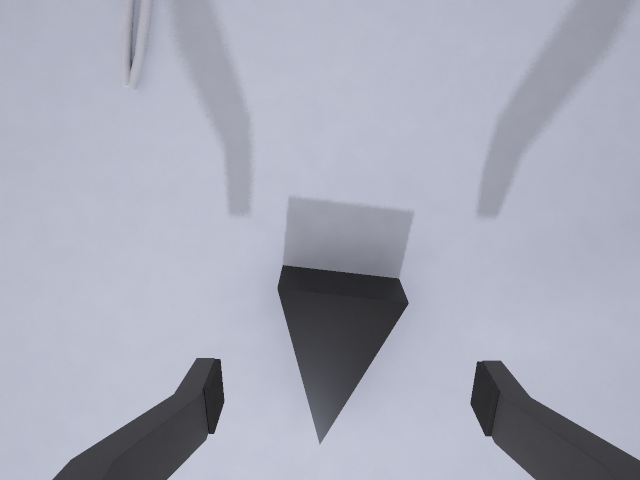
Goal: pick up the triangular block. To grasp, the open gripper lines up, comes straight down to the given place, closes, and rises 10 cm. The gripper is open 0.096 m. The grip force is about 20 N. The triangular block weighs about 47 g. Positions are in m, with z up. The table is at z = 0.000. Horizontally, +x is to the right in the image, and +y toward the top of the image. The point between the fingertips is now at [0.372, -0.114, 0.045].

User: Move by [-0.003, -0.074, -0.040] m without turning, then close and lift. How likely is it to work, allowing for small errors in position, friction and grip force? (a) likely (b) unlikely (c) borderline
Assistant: b

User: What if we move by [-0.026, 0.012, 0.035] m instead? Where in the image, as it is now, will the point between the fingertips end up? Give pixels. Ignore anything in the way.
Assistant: [266, 427]

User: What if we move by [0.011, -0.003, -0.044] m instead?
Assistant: [364, 326]

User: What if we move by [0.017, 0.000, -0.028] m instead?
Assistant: [381, 340]

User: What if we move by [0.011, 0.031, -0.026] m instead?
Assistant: [372, 278]

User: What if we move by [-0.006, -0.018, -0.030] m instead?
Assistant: [329, 370]

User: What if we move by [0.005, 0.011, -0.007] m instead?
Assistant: [360, 345]

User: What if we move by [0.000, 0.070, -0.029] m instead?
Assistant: [347, 184]

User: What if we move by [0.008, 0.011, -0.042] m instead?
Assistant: [359, 302]
